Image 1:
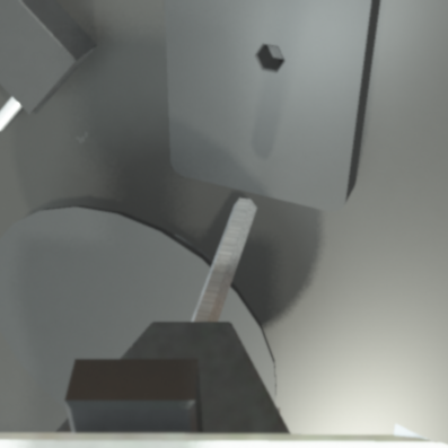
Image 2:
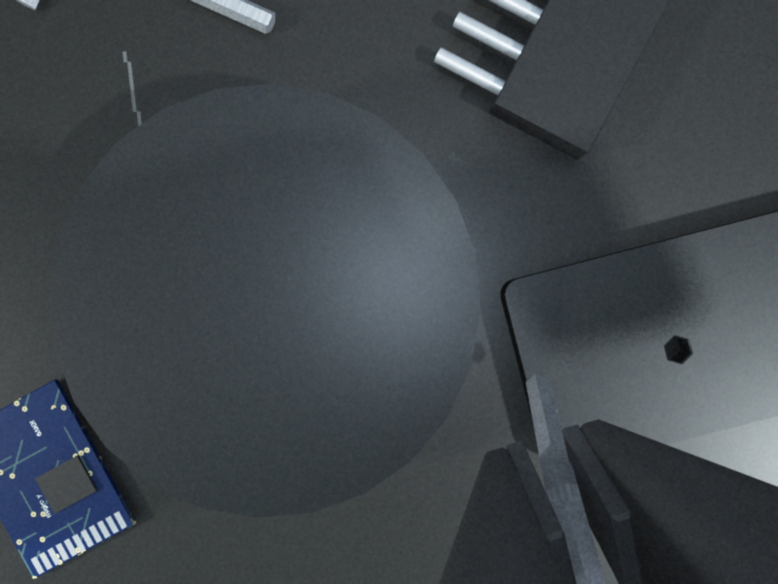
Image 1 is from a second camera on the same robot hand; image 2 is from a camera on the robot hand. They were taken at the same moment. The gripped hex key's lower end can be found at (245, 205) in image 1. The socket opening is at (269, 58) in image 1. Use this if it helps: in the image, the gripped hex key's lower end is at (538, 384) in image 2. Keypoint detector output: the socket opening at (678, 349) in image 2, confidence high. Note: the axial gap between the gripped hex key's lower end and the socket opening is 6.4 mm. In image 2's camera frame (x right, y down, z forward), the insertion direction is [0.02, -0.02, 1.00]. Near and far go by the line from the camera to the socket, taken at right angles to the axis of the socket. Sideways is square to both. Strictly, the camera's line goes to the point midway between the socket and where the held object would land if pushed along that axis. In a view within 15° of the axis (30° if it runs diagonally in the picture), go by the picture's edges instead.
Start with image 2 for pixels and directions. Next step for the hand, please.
Tilt the gripped hex key's back end 12° up in the image, pivoting on its tip. Turn it 2° clockwise, as seen from its back end. Shift the gripped hex key 16.8 mm up in the image and 24.0 mm farther from the camera. Then guide it straight in.
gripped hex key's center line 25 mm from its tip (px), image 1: (213, 295)
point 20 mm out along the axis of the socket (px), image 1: (227, 104)
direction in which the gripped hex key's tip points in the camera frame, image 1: [0.25, -0.71, 0.65]
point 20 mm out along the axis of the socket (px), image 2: (723, 361)
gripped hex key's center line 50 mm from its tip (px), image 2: (568, 515)
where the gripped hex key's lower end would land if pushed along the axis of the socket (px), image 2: (532, 380)
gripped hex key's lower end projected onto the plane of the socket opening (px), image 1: (257, 189)
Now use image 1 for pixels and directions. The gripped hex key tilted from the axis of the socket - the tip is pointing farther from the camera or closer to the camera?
closer
